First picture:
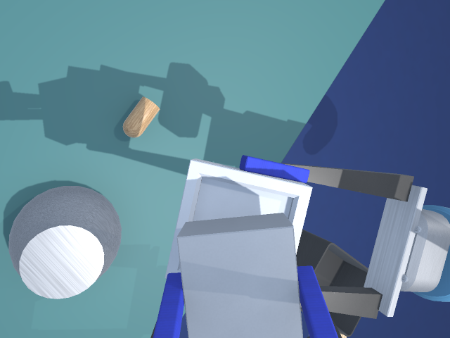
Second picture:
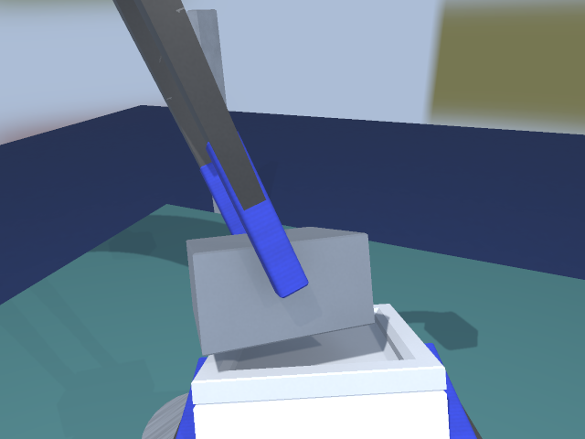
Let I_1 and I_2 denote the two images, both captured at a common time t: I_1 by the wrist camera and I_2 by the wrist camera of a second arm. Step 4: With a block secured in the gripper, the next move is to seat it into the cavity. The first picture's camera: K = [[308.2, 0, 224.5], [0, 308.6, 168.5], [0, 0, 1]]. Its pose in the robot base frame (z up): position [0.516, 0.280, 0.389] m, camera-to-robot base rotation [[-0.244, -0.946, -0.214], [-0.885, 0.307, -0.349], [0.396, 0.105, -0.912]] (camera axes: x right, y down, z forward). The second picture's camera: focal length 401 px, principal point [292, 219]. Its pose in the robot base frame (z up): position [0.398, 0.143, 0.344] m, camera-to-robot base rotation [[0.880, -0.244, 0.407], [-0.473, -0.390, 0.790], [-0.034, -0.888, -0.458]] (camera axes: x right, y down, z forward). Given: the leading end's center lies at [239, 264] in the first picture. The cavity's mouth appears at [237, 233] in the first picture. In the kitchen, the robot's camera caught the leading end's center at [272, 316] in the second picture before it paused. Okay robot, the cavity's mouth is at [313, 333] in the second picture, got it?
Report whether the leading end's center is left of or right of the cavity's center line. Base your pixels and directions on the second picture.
left

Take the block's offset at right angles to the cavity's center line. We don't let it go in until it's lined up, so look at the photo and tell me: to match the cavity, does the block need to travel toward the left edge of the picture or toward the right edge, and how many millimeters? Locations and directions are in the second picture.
Toward the right edge, 13 mm

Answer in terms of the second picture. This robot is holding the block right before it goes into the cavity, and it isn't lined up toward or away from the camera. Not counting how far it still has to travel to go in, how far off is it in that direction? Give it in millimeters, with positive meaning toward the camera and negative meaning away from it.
+3 mm

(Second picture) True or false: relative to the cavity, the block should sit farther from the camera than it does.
True

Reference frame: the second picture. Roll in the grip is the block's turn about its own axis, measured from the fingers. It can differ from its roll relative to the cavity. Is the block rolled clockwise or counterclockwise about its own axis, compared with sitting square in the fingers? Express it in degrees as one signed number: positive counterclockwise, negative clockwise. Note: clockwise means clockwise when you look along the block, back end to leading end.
2

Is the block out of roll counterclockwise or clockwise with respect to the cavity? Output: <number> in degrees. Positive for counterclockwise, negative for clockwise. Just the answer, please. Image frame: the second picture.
18

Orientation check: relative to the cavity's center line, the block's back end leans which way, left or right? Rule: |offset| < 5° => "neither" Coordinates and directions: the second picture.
neither
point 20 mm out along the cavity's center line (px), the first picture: [237, 245]
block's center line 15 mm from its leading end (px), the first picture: [239, 277]
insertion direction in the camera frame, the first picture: [0.03, -0.06, 1.00]
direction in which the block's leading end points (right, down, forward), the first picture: [0.02, -0.08, 1.00]
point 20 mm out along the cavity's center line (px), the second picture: [309, 273]
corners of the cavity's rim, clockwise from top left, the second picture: [250, 317], [374, 309], [406, 356], [226, 367]
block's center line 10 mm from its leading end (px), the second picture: [269, 286]
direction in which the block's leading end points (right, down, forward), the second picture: [0.09, 1.00, 0.05]
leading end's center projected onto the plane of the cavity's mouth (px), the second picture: [274, 339]
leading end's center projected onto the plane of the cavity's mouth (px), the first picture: [238, 259]
